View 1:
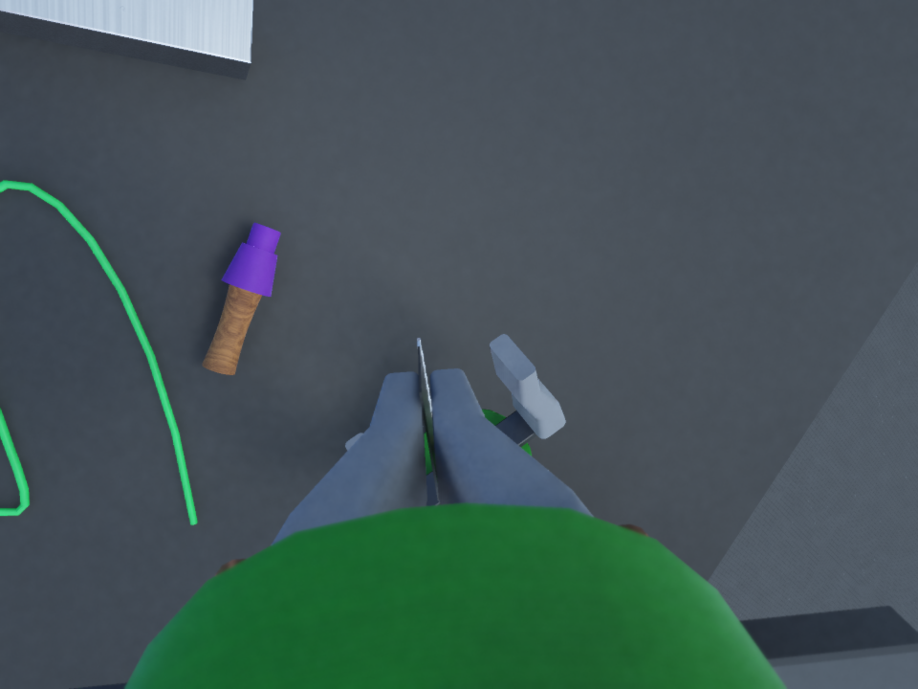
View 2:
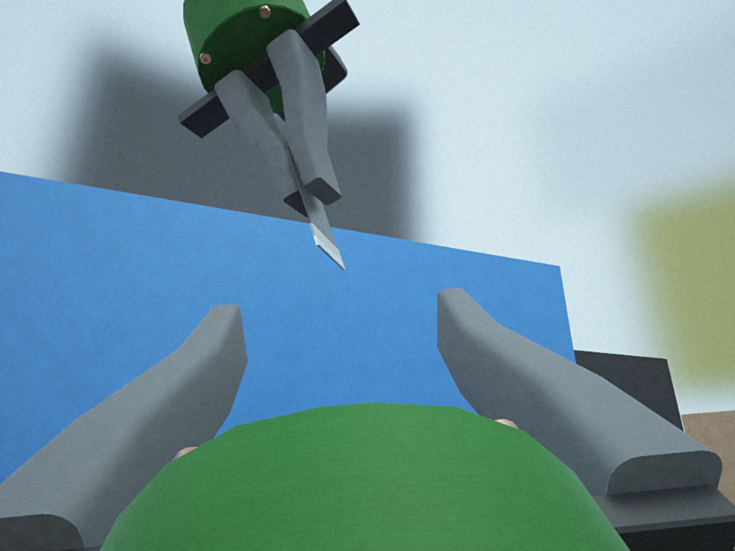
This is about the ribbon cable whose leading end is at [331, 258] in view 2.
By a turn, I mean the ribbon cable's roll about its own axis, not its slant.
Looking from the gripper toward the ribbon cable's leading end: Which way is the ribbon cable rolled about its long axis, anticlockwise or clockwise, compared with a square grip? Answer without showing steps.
anticlockwise

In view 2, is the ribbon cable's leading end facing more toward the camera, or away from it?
toward

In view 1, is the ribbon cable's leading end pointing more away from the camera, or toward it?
away

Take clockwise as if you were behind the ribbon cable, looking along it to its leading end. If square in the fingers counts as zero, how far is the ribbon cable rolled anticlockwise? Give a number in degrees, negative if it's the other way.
5

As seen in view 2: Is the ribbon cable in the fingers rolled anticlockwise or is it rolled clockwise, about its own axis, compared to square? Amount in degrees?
clockwise, 5°
